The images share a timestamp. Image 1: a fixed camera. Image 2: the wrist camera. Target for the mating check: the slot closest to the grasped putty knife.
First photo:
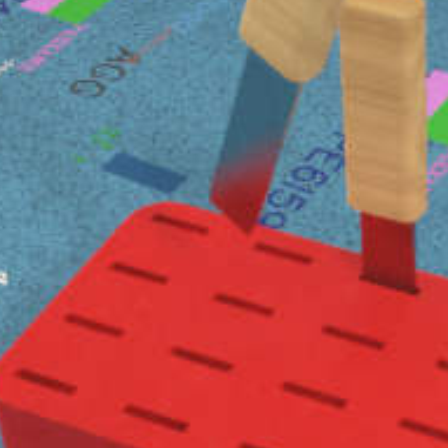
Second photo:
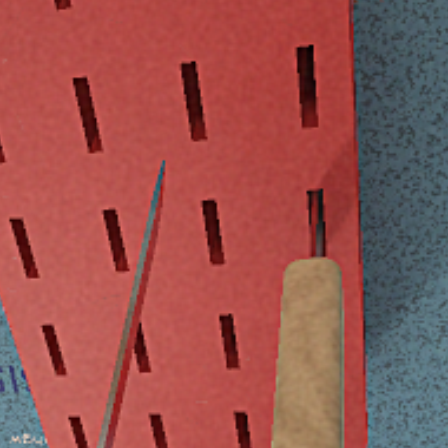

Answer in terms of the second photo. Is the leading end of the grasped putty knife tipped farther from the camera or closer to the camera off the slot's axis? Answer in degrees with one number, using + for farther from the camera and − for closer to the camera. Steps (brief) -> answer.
Leading end at [162, 183]
50 mm back along its center line: [110, 421]
If it were straight, that would be at [121, 354]
The difference has a component of 81.7 px farther from the camera
At about 4.48 px/mm, that's 81.7 / 4.48 = 18.2 mm
Its back end leans asin(18.2 / 50) = 21° that way, so its leading end points closer to the camera
Answer: -21

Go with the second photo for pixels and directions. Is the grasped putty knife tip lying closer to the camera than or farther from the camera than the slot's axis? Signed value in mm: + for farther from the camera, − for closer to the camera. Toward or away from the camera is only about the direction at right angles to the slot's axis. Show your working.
The second photo: leading end at [162, 183], slot at [193, 102]
The first photo: leading end at [229, 218], slot at [243, 304]
Let g be the gap along the axis, d the offset away from the second photo's camera, and s the offset to the right in the second photo
s ≈ -2.4 mm
In the second photo it looks 15.4 mm out along the axis: 0.46 g + 0.89 d + 0.01 s = 15.4
In the first photo it looks 22.1 mm out along the axis: 0.75 g - 0.52 d + 0.4 s = 22.1
Solving: g = 31.5 mm, d = 1.1 mm
Answer: 1.1

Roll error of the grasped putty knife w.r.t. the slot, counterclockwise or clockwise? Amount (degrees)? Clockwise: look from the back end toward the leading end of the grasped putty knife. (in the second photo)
Clockwise, 15°

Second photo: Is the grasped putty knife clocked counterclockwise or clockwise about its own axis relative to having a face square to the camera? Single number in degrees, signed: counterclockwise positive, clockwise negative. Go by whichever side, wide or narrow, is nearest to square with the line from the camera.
5

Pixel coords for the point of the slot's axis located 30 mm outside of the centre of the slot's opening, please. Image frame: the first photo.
[234, 217]

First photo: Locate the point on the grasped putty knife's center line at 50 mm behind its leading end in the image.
[267, 94]

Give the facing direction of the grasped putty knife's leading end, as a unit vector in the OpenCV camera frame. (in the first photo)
[-0.25, 0.57, 0.79]

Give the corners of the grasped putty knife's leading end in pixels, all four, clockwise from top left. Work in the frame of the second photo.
[162, 160], [165, 161], [162, 205], [159, 205]

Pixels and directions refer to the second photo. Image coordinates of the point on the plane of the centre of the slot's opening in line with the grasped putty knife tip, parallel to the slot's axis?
[181, 105]

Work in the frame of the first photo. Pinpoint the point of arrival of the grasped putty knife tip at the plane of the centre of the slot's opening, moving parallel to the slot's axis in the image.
[239, 310]

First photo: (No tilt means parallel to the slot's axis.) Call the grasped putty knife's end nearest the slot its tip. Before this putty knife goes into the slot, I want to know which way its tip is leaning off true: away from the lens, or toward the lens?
Away from the lens

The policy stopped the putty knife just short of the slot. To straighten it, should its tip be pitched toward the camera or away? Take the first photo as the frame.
Its tip should be pitched toward the camera.

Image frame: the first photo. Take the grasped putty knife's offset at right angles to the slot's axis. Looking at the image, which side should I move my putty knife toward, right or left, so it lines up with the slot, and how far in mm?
Right, 1.3 mm

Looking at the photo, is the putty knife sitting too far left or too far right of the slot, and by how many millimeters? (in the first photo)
Too far left, 1.3 mm
